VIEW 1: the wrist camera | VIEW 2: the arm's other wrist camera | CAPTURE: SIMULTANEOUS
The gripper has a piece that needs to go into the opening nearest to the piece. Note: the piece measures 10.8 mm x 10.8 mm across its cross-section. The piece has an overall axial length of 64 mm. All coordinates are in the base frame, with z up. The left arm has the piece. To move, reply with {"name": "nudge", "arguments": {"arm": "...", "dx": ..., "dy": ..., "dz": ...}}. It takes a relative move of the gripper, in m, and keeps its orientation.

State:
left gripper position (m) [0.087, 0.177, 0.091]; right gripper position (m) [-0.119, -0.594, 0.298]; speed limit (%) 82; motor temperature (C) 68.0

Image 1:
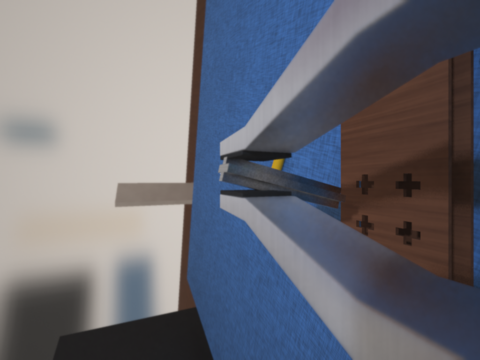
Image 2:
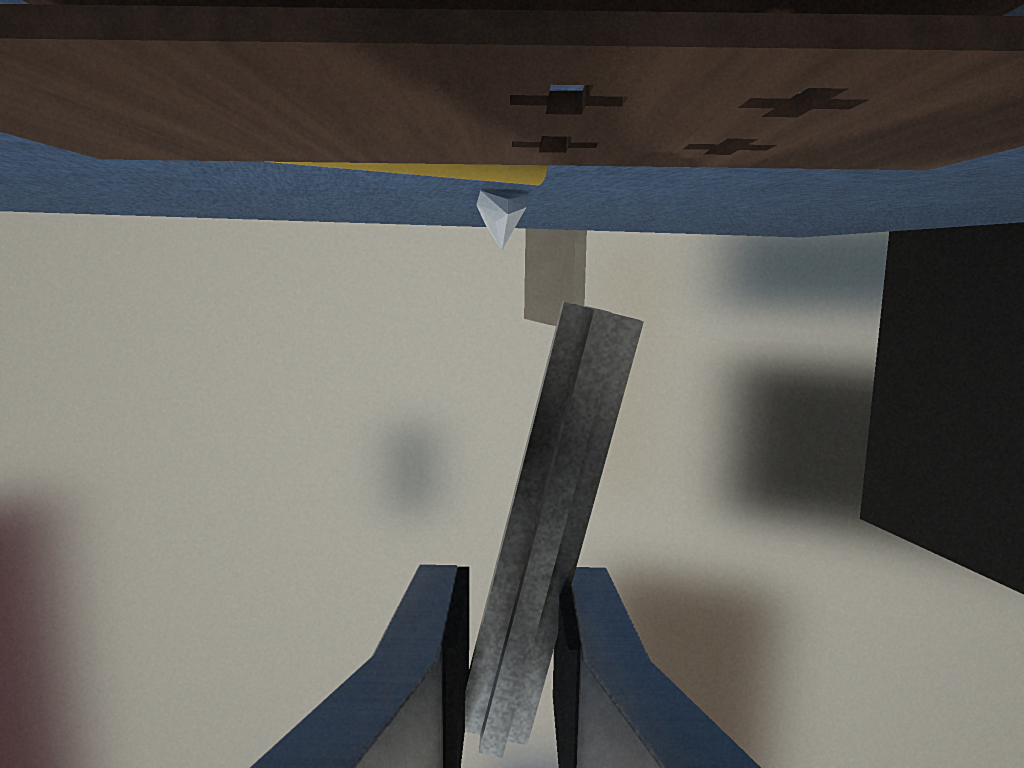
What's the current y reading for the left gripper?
0.177 m
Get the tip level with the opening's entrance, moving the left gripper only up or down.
{"name": "nudge", "arguments": {"arm": "left", "dx": 0.000, "dy": 0.000, "dz": -0.021}}
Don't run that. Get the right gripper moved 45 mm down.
{"name": "nudge", "arguments": {"arm": "right", "dx": 0.000, "dy": 0.000, "dz": -0.045}}
